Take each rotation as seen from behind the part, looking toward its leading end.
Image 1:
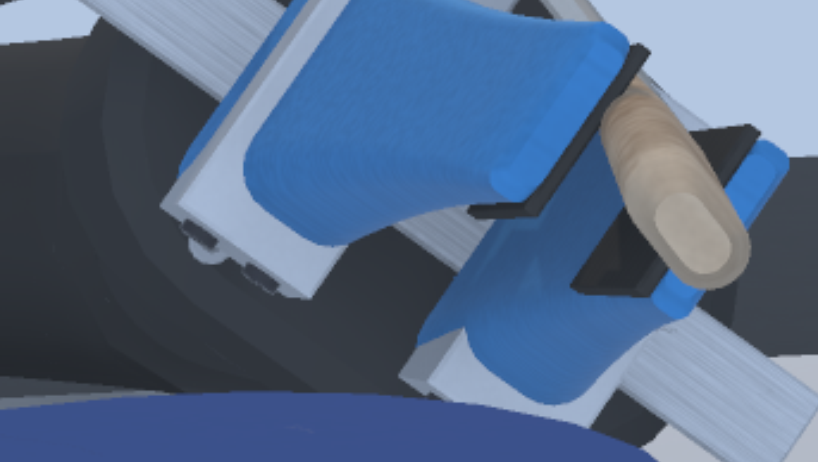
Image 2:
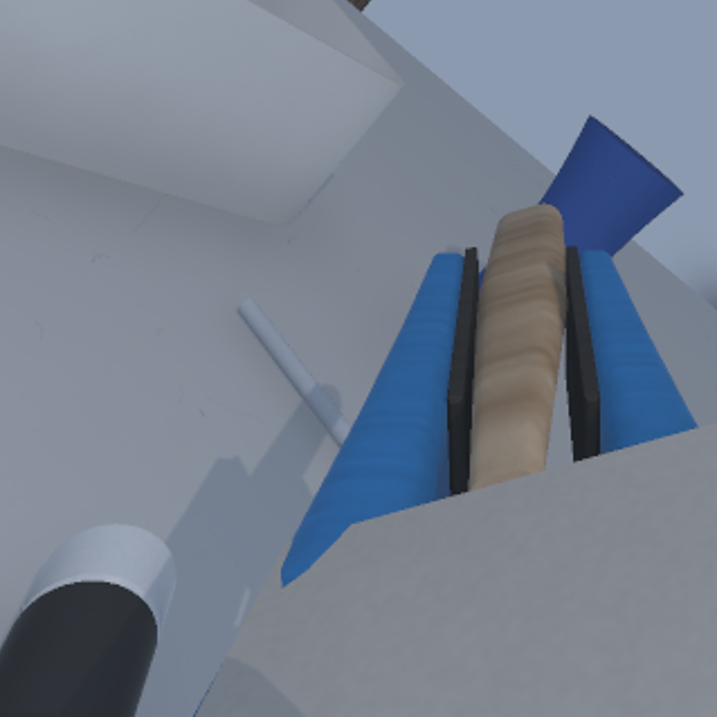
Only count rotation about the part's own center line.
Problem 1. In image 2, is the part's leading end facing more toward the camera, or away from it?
away

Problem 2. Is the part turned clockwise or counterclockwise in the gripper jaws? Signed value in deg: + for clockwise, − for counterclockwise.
-15

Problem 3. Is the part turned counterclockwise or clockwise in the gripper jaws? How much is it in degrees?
15 degrees counterclockwise

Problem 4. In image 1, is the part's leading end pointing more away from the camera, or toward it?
toward
